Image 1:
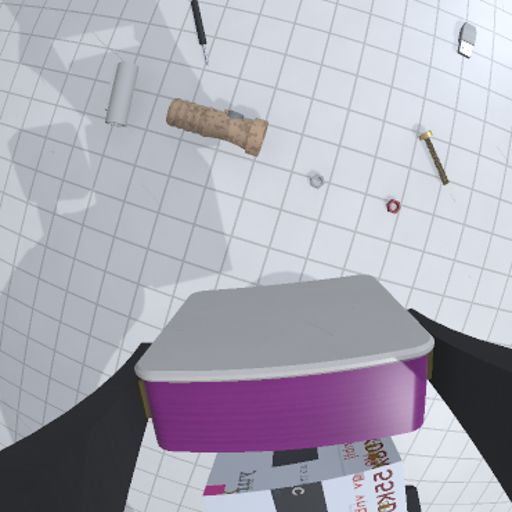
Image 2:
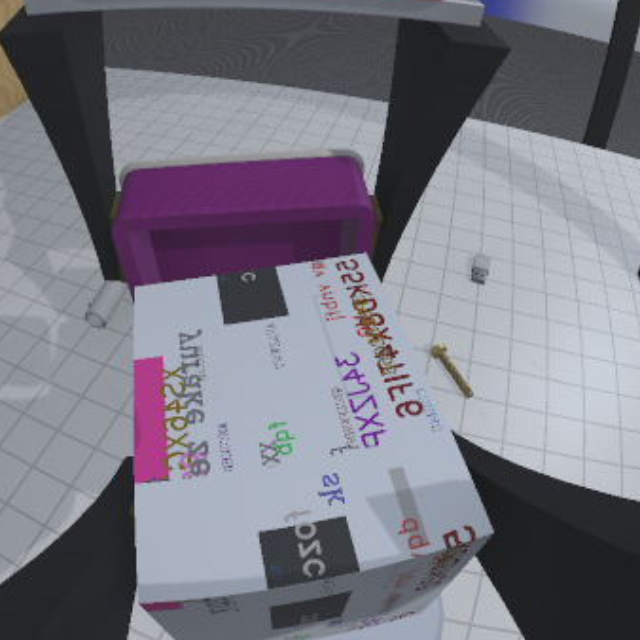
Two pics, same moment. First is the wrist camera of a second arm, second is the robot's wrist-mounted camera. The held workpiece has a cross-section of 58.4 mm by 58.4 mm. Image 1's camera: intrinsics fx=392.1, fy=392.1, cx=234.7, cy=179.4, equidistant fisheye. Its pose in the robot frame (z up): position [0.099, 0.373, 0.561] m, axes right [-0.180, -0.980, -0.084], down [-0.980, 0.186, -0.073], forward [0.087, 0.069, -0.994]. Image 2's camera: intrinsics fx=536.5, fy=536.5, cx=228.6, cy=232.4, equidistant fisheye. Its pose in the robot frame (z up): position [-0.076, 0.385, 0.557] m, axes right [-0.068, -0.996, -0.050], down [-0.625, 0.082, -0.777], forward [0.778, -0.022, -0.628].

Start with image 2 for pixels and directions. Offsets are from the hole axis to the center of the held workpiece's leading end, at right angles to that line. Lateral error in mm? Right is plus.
2 mm
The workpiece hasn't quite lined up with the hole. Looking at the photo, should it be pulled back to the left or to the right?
It should be pulled back to the left.
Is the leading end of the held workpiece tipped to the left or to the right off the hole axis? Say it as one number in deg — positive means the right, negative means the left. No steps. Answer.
-7
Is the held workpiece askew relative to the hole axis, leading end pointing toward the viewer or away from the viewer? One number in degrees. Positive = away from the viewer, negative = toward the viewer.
7
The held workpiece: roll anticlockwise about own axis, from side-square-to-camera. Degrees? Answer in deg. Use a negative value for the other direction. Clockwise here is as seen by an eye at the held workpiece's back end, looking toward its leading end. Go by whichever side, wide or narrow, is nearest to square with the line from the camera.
-5
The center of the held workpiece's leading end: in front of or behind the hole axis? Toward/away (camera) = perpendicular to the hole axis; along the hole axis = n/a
In front
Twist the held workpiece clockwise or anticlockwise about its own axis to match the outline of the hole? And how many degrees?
0°
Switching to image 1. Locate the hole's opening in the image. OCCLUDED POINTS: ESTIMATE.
(288, 383)
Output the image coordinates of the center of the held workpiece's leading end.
(299, 436)
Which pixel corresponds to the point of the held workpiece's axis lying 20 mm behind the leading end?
(308, 478)
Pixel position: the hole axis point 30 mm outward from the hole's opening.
(293, 449)
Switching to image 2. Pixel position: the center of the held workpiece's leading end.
(258, 348)
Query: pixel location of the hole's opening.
(248, 300)
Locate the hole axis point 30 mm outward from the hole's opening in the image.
(251, 382)
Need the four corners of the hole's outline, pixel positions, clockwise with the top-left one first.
(127, 231), (359, 218), (342, 351), (165, 360)
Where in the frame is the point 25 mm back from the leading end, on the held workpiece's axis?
(273, 420)
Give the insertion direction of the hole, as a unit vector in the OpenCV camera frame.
[0.00, -0.68, 0.73]
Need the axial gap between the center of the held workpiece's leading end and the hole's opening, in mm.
21
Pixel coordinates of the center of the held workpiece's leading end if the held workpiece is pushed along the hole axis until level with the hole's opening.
(255, 292)
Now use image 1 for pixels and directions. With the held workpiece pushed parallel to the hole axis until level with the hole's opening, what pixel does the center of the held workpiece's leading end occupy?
(295, 388)
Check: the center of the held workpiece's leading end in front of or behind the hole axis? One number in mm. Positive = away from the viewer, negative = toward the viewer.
-4
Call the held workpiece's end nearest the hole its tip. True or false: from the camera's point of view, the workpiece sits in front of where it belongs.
True
